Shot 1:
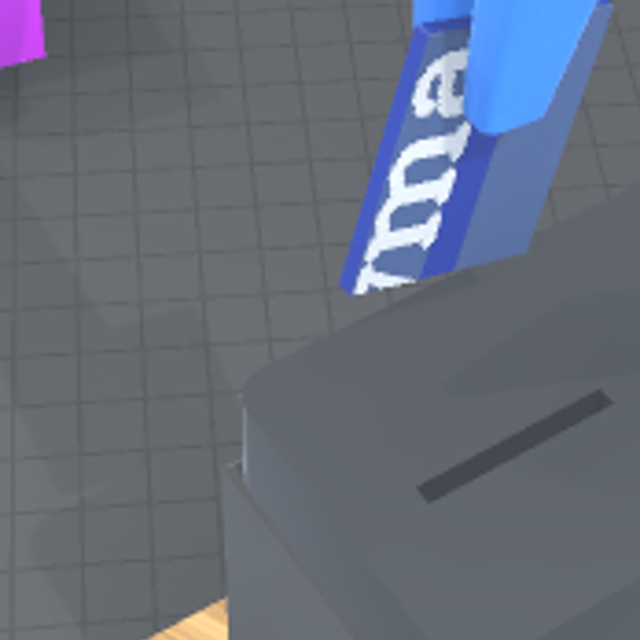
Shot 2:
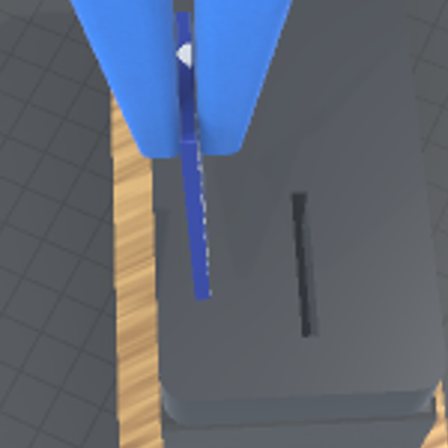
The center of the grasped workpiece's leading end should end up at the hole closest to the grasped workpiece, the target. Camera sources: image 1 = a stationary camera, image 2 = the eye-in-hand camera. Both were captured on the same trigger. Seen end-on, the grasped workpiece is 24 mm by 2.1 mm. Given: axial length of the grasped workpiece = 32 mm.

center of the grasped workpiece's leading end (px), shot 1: (434, 269)
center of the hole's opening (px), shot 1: (516, 444)
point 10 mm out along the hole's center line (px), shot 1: (524, 384)
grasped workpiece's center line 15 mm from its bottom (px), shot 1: (472, 154)
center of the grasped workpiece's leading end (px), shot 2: (199, 235)
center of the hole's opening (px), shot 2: (304, 263)
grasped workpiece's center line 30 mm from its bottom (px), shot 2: (186, 85)
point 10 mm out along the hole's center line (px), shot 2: (309, 237)
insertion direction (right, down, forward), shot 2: [0.02, 0.35, 0.94]
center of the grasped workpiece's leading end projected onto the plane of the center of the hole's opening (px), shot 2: (201, 267)
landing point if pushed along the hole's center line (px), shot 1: (429, 345)

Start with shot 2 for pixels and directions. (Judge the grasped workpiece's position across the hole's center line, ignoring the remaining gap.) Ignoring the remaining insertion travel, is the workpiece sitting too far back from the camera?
No.

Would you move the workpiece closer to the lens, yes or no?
No

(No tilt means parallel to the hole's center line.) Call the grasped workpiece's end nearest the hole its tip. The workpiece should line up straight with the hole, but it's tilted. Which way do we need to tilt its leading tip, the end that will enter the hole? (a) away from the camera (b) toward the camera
a

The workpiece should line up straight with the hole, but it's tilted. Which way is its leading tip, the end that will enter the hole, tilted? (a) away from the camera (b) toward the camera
b
